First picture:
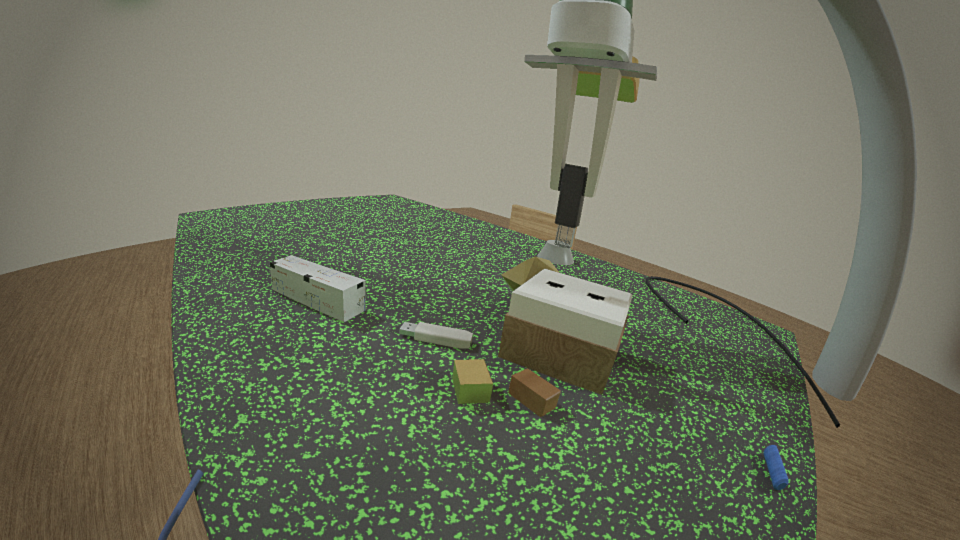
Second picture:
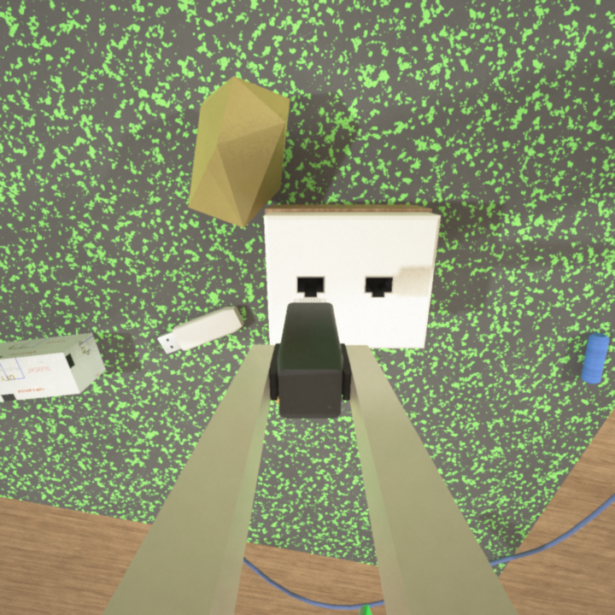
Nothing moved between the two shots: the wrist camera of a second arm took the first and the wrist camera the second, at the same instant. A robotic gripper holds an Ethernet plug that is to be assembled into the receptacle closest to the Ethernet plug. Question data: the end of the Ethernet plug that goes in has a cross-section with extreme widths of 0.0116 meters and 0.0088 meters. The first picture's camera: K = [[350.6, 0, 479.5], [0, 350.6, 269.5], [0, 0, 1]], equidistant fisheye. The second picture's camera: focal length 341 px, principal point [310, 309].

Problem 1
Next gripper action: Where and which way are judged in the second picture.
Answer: It's lined up and straight, so slide it straight in.
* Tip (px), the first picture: [563, 245]
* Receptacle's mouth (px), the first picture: [555, 284]
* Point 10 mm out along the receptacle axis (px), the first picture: [558, 271]
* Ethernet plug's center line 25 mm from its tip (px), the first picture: [569, 210]
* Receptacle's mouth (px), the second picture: [310, 284]
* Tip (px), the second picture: [310, 306]
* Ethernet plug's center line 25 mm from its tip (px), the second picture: [310, 334]
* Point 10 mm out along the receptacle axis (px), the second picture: [310, 291]
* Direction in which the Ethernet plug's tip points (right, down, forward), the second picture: [0.00, -0.35, 0.94]
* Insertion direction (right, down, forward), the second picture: [0.00, -0.35, 0.94]
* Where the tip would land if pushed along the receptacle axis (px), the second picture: [310, 284]
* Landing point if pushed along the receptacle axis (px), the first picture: [555, 284]
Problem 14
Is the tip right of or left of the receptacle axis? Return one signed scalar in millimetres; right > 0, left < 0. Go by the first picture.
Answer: -0.1
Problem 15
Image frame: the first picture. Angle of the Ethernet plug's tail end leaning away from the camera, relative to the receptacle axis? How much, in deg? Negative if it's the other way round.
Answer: -0.2
